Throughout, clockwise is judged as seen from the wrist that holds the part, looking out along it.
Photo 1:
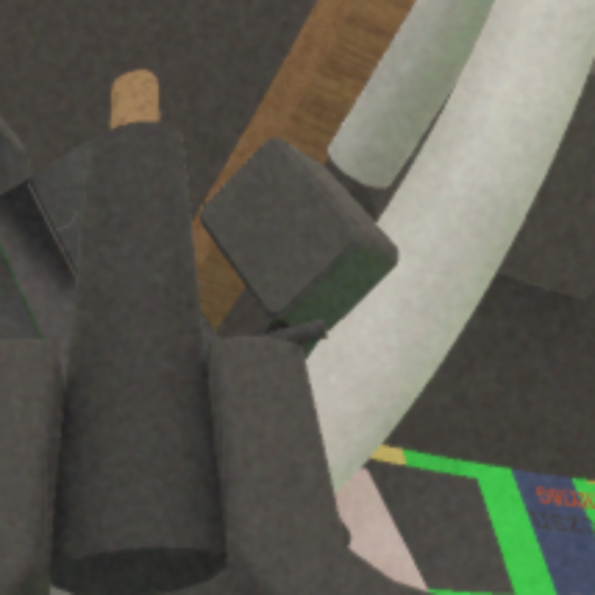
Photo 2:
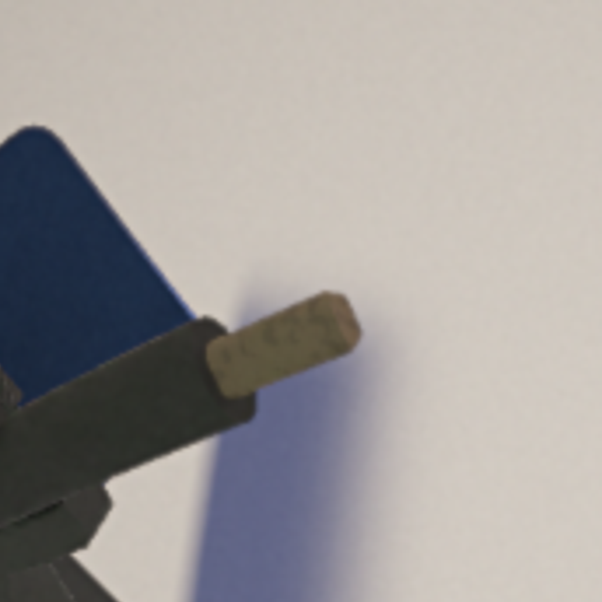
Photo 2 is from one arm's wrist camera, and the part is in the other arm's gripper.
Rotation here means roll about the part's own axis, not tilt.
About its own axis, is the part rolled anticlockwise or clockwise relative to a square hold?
Anticlockwise

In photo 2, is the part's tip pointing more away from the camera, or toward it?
Toward

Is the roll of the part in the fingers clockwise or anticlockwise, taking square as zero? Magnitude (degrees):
17° anticlockwise
